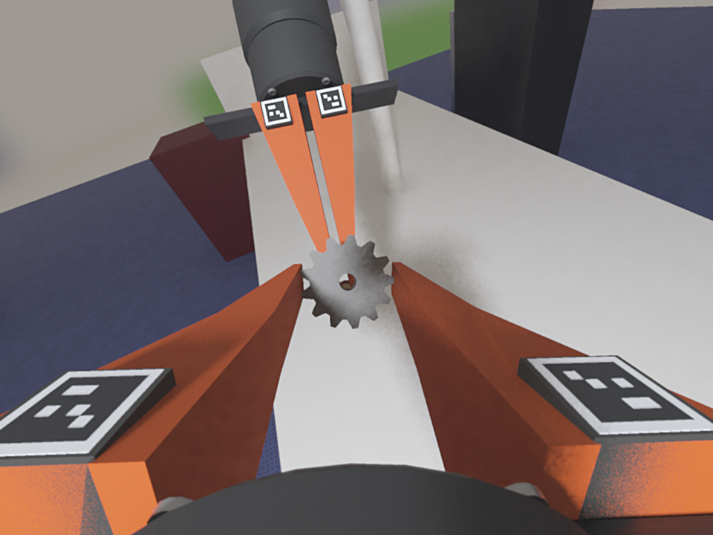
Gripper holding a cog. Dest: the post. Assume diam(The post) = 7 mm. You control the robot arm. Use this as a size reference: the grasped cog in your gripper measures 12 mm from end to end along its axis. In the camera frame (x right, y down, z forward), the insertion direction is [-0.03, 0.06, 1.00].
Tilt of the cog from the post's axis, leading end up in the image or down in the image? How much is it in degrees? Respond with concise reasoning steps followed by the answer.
Leading end at [346, 280]
10 mm back along its center line: [347, 281]
If it were straight, that would be at [346, 280]
The difference has a component of 1.6 px down in the image
At about 2.0 px/mm, that's 1.6 / 2.0 = 0.8 mm
Its rear end leans asin(0.8 / 10) = 5° that way, so its leading end points up in the image
Answer: Up, 5°

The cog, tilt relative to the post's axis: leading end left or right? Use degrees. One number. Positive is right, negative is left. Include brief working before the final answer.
Leading end at [346, 280]
10 mm back along its center line: [347, 281]
If it were straight, that would be at [346, 280]
The difference has a component of 1.1 px right
At about 2.0 px/mm, that's 1.1 / 2.0 = 0.6 mm
Its rear end leans asin(0.6 / 10) = 3° that way, so its leading end points left
Answer: -3

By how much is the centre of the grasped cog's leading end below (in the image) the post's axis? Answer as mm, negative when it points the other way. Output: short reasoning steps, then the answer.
Leading end at [346, 280], post at [345, 289]
Gap along the axis ≈ 27.7 mm
Pushed straight on, it lands at [346, 281]
Its miss has a component of 7.6 px up in the image
Scale that way ≈ 1.6 px/mm
Offset = 7.6 / 1.6 = 4.7 mm
Answer: -4.7
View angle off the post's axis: 1°
